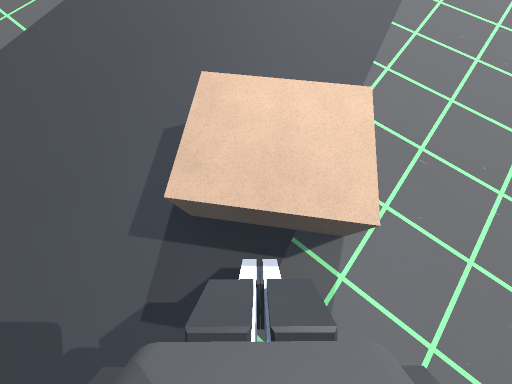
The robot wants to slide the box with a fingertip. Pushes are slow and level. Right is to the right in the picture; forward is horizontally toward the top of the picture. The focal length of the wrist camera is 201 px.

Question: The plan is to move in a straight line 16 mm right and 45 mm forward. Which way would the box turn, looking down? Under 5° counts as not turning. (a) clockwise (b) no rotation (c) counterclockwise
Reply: c
